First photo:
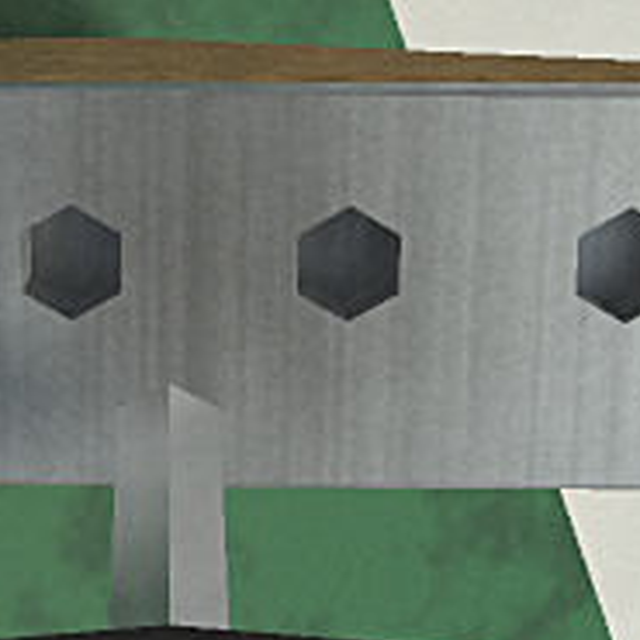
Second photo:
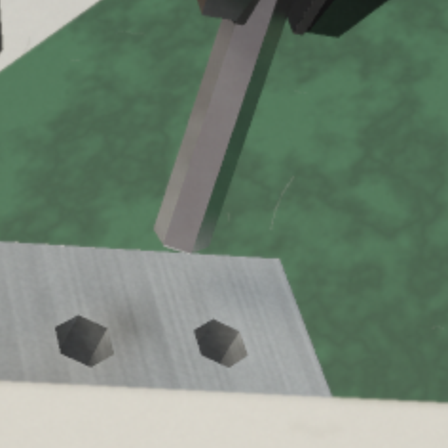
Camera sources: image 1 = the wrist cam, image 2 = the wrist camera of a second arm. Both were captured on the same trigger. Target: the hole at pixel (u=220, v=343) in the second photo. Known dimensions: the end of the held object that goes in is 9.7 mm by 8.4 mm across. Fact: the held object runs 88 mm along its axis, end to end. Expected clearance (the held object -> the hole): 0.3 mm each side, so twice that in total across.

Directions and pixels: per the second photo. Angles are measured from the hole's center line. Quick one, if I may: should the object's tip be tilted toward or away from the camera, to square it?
Away
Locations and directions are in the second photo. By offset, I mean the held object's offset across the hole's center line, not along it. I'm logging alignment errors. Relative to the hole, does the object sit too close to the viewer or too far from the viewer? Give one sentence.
It sits too far from the viewer.
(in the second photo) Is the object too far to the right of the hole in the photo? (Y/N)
N
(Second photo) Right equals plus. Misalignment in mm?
-14.8 mm
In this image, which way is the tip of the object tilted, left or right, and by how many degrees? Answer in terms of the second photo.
Right, 11 degrees
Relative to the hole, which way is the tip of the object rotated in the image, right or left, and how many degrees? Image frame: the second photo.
Right, 11 degrees
